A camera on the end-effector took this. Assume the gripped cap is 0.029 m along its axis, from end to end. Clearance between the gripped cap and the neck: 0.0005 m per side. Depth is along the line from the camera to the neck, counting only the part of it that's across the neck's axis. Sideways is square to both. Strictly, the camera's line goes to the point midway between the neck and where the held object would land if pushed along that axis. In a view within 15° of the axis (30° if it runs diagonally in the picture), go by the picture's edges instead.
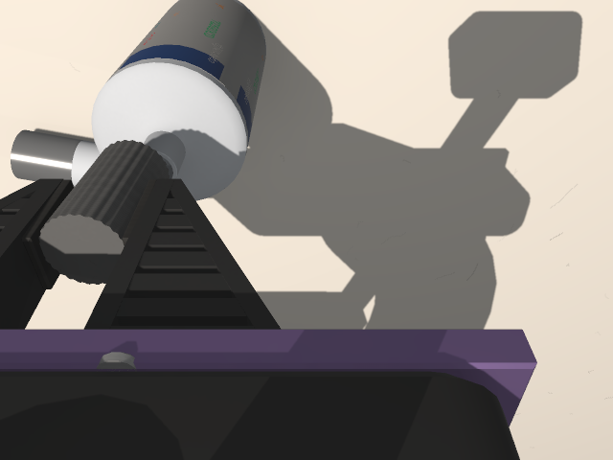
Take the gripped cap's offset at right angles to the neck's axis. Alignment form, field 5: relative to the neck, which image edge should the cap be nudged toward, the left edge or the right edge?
Right edge

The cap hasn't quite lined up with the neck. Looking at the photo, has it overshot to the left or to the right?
It has overshot to the left.

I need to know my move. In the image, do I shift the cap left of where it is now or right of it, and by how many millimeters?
Right of it, 4 mm

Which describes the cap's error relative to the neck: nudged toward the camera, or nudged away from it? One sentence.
It's nudged toward the camera.

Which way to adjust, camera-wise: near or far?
Far.

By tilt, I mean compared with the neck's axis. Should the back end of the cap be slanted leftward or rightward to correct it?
It should be slanted rightward.

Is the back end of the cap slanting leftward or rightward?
It slants leftward.

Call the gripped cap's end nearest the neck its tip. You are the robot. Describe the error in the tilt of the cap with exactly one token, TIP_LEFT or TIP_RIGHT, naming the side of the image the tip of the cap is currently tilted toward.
TIP_RIGHT
